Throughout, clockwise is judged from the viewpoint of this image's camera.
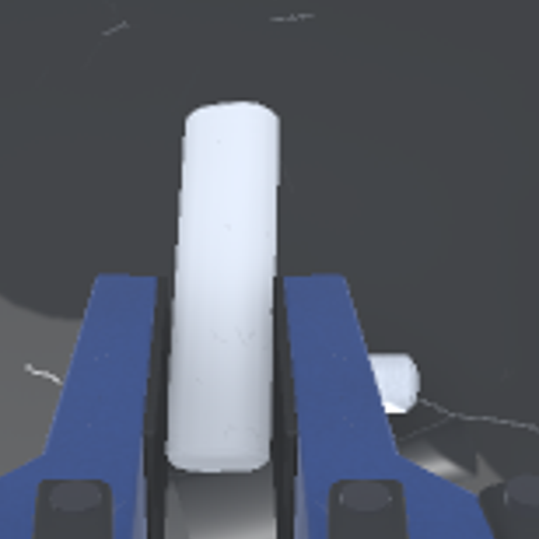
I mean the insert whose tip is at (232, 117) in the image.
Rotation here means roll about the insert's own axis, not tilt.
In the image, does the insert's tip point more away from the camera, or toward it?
away
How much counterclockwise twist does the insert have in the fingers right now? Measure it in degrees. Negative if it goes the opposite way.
+17
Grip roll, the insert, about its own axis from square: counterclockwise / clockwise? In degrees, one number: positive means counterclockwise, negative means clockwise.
+17
